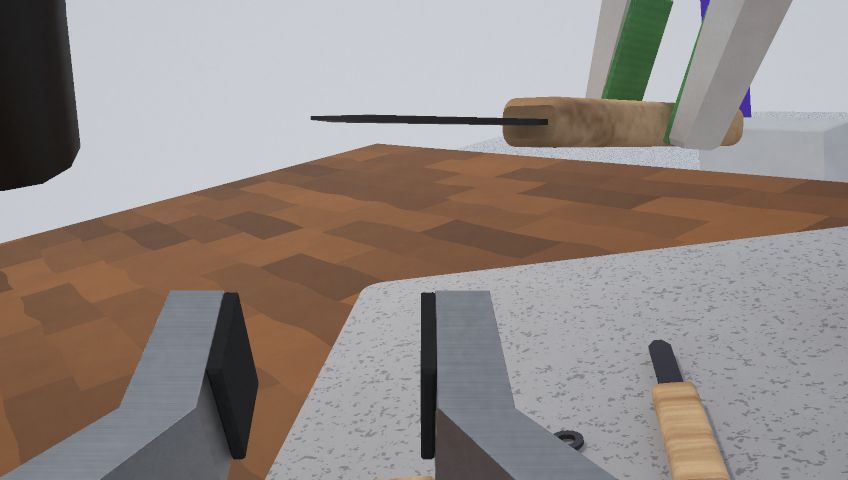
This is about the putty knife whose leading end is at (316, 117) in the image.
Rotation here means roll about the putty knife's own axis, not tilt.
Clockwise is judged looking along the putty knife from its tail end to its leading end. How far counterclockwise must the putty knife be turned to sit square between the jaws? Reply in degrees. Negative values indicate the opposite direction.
16
